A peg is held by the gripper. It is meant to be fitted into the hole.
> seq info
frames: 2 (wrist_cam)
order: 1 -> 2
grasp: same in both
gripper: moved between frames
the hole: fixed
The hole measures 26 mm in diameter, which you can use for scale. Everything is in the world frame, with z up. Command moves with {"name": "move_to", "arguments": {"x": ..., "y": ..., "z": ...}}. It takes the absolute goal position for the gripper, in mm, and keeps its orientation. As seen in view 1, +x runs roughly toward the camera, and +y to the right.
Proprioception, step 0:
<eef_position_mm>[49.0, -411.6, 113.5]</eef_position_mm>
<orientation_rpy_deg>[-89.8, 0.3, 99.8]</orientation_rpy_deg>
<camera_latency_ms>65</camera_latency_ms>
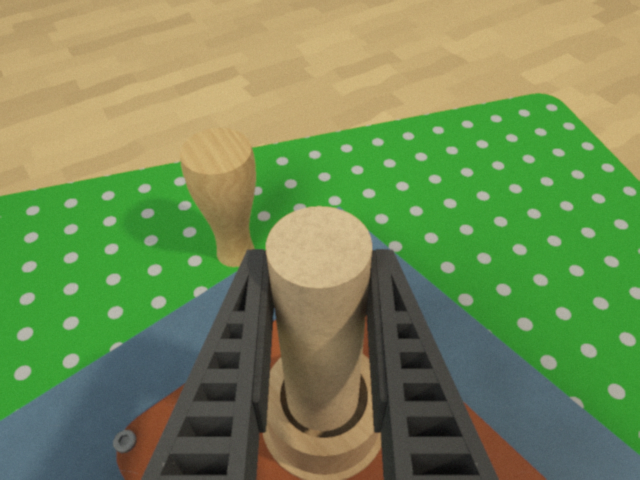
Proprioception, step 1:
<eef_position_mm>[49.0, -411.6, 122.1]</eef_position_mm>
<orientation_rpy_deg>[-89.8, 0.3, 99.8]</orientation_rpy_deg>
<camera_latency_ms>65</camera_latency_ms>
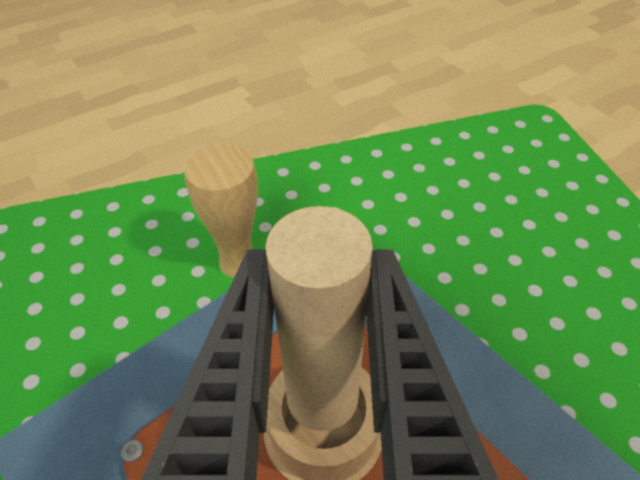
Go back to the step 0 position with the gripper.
{"name": "move_to", "arguments": {"x": 49.0, "y": -411.6, "z": 113.5}}
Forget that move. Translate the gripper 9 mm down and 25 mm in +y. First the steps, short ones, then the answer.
Now at [49.0, -411.6, 122.1]
Move by [0.0, 25.0, -9.0]
x: 49.0 + 0.0 = 49.0
y: -411.6 + 25.0 = -386.6
z: 122.1 - 9.0 = 113.1
So: {"name": "move_to", "arguments": {"x": 49.0, "y": -386.6, "z": 113.1}}
